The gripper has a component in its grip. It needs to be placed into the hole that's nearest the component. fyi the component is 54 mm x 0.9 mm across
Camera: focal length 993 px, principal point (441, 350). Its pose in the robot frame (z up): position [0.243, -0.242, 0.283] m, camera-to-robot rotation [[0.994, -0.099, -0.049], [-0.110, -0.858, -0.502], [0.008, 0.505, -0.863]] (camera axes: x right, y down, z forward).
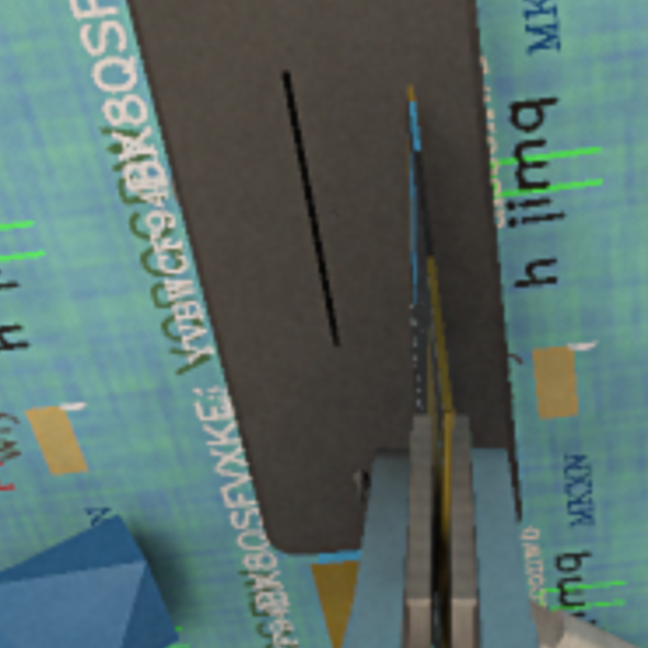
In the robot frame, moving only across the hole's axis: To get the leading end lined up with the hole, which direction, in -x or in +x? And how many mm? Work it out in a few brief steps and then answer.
Move right ≈ -18.1 mm, along [0.96, -0.29, 0.00]
Move away from the camera ≈ 3.1 mm, along [-0.29, -0.96, 0.00]
x: -18.1 × 0.96 + 3.1 × -0.29 = -18.3 mm
Answer: 18.3 mm -x

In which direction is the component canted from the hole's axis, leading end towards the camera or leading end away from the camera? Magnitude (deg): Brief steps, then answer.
If it were straight, the component would be seen about 24° from end-on
It's seen about 28° from end-on
Its back end leans 28 - 24 = 4° away from the camera, so its leading end points towards the camera
Answer: 4 degrees towards

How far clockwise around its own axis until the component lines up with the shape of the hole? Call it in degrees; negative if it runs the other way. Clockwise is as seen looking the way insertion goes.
-6

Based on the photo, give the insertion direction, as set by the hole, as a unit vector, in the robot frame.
[0.00, 0.00, -1.00]

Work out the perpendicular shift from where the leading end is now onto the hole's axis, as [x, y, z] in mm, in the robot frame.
[-18.2, 2.2, 0.0]

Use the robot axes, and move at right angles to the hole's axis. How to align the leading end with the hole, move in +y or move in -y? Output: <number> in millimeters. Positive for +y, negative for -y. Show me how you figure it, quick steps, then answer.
Move right ≈ -18.1 mm, along [0.96, -0.29, 0.00]
Move away from the camera ≈ 3.1 mm, along [-0.29, -0.96, 0.00]
y: -18.1 × -0.29 + 3.1 × -0.96 = 2.3 mm
Answer: 2.3

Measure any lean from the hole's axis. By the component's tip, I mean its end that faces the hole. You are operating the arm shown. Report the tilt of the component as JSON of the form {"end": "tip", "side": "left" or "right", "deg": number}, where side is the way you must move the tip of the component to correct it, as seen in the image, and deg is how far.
{"end": "tip", "side": "right", "deg": 4}

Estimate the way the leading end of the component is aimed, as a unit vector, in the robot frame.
[-0.05, 0.08, -1.00]
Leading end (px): (412, 232)
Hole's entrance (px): (313, 218)
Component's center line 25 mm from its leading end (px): (419, 306)
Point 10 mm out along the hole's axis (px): (307, 241)
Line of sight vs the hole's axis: 24 degrees
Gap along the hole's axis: 5.9 mm
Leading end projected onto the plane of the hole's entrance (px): (412, 219)
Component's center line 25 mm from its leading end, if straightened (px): (409, 296)
